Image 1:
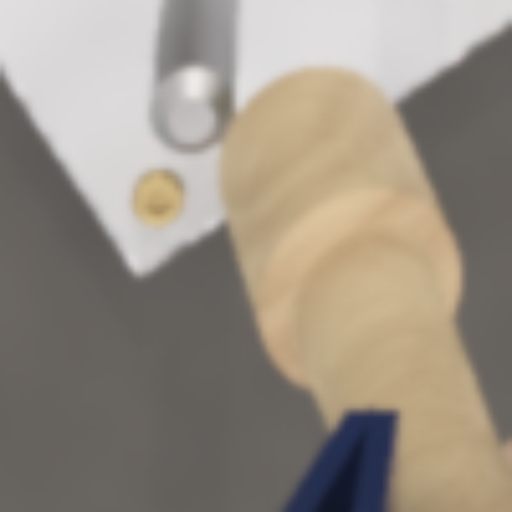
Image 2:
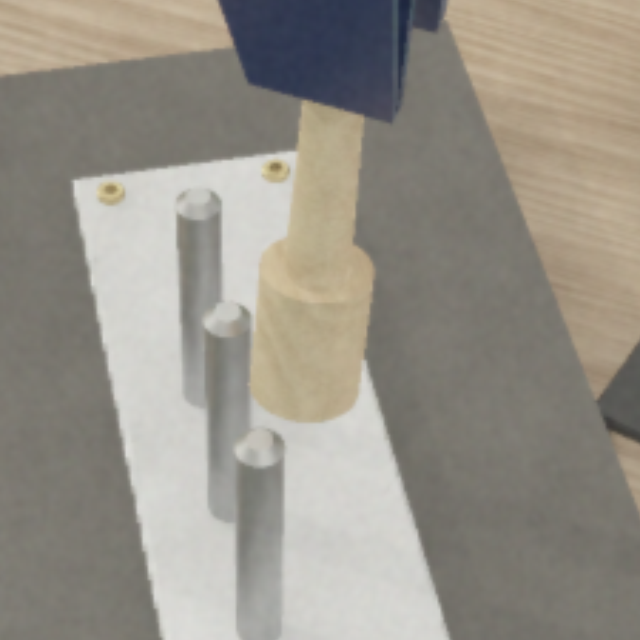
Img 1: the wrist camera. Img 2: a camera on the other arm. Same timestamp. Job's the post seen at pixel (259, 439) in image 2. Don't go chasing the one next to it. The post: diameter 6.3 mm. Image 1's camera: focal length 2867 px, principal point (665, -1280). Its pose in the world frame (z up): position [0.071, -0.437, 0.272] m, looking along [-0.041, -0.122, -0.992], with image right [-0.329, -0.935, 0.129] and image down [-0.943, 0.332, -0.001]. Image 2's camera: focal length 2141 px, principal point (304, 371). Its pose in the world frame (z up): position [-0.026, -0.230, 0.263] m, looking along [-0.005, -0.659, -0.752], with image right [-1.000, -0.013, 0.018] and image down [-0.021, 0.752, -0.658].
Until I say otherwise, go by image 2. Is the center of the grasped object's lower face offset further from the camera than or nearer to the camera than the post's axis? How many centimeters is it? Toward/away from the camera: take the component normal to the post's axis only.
0.72 cm further
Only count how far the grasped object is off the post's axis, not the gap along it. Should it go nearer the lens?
Yes
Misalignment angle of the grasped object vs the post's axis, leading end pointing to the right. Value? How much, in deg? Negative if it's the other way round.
-3.5
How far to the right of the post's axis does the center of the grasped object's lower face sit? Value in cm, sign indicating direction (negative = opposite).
0.54
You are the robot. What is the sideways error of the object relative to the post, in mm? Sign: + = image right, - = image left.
+5.4 mm
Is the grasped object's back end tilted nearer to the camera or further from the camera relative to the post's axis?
Further
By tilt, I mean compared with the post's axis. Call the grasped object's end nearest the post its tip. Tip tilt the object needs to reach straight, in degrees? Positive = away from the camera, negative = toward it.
+9.3°
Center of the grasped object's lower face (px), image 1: (310, 157)
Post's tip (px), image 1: (191, 120)
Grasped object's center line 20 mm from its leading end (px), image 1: (364, 303)
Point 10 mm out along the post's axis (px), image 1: (186, 190)
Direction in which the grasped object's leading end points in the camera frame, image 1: [-0.30, 0.00, 0.95]
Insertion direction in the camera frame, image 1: [-0.13, 0.00, 0.99]
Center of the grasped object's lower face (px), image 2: (304, 388)
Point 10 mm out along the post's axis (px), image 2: (259, 385)
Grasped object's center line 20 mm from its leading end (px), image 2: (317, 258)
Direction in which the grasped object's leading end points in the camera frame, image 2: [-0.08, 0.77, 0.63]
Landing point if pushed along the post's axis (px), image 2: (304, 395)
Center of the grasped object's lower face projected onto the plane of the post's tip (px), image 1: (310, 149)
